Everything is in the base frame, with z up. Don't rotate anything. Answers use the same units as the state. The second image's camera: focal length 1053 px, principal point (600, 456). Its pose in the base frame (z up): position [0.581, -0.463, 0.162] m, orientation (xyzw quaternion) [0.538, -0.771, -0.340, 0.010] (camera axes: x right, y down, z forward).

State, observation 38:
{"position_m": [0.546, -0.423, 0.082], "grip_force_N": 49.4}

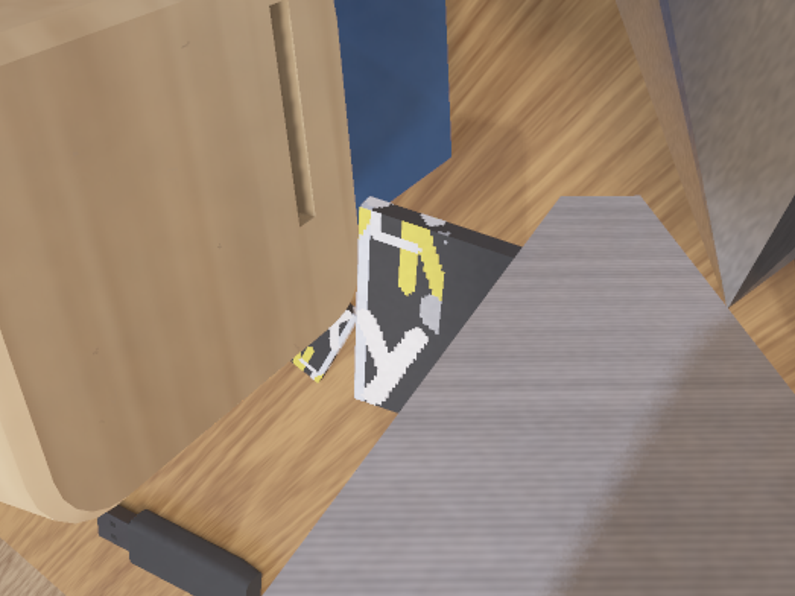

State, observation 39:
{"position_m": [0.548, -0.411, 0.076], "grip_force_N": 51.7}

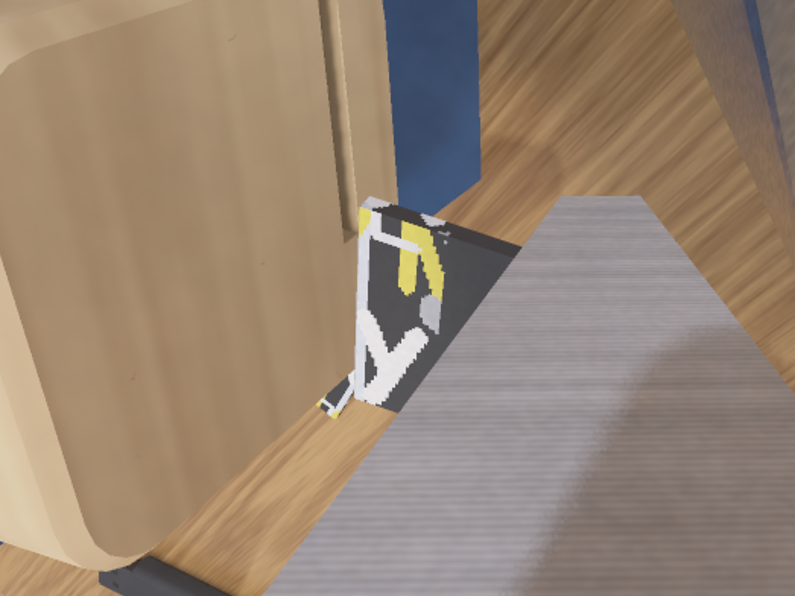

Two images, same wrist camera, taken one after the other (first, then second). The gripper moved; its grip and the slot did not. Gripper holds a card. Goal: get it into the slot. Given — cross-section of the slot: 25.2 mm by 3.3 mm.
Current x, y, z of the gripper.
[0.548, -0.411, 0.076]
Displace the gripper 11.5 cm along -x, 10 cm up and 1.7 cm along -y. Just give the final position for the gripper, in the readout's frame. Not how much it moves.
[0.433, -0.428, 0.176]
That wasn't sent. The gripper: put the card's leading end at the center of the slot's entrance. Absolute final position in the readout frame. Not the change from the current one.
[0.563, -0.410, 0.064]
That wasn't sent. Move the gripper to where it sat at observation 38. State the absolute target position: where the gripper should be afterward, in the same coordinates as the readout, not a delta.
[0.546, -0.423, 0.082]
